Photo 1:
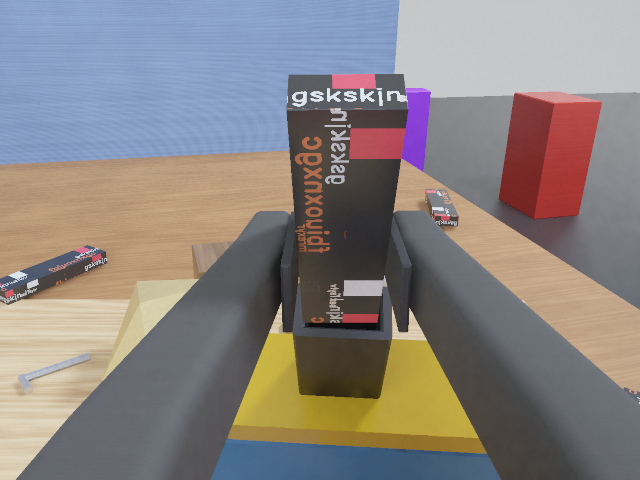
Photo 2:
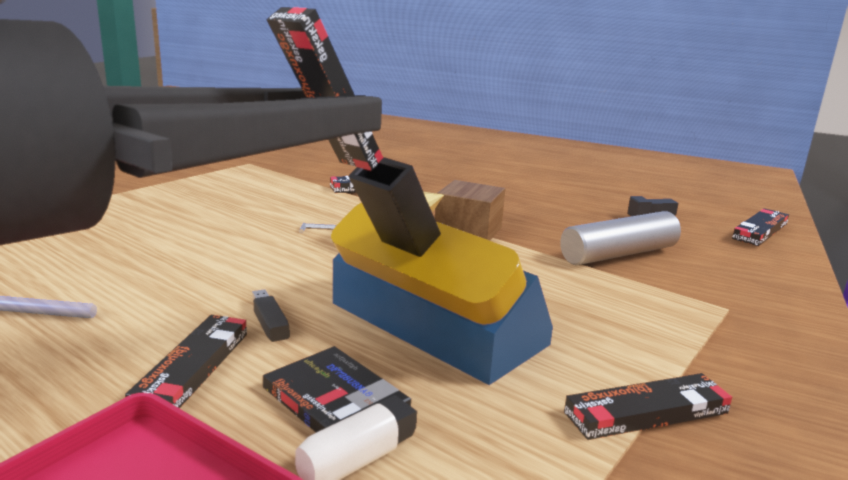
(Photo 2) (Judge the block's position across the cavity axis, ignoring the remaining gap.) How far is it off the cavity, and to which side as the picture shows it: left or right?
6 mm to the left
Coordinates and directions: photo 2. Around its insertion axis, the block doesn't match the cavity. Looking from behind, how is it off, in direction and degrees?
Counter-clockwise by 3°
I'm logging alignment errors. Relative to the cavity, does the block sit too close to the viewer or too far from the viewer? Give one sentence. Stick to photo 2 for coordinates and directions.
It sits too close to the viewer.
